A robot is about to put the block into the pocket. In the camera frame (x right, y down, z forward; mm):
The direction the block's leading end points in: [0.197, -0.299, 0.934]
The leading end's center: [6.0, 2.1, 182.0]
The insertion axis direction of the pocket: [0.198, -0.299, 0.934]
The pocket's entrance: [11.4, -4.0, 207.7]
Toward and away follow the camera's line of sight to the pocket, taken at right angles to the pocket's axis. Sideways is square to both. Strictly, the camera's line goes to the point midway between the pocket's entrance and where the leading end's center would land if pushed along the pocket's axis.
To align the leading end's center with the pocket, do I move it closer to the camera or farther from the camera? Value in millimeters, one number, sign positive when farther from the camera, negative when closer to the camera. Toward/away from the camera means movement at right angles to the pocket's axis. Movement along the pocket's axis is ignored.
1.8

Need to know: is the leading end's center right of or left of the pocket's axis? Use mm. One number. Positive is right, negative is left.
-1.0

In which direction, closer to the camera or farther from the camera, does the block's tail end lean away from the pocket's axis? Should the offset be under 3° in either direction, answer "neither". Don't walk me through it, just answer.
neither
